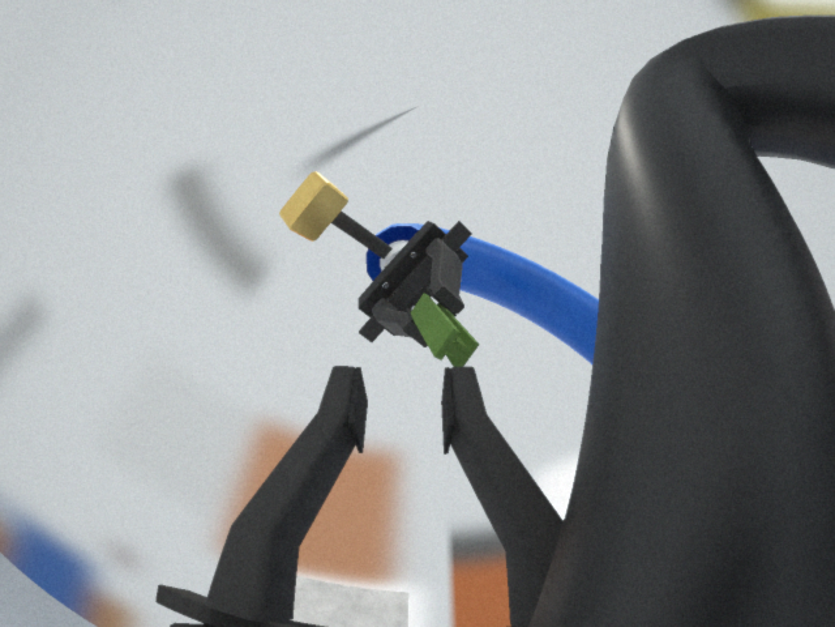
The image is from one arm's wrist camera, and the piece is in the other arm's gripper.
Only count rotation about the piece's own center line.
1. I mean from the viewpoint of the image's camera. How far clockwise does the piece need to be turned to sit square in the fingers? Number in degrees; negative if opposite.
8

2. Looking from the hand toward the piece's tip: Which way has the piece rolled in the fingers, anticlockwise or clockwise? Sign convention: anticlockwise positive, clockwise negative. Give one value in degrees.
-8

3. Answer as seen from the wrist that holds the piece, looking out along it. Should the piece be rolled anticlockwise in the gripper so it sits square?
Yes

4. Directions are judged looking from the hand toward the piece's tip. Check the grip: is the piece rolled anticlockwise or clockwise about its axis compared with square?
Clockwise
